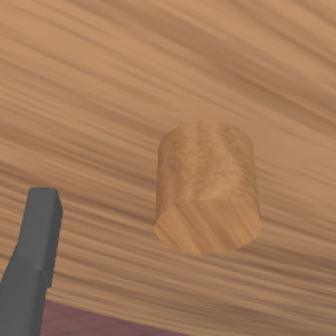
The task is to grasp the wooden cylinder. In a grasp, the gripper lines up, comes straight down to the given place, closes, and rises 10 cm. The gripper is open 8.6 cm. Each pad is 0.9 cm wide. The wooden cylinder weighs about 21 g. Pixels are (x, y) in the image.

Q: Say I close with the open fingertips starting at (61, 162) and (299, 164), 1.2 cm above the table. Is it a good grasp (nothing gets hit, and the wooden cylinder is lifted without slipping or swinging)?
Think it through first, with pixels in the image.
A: Way in: clear.
The fingers overlap it by 2.2 cm from their tips.
Width at the pads: 3.4 cm
Once gripped, the pads press on it about 10° from head-on.
Weight: about 21 g
Center of mass: (206, 188), 0.7 cm horizontally from the middle of where it's gripped
The pads can hold that.
Answer: Yes
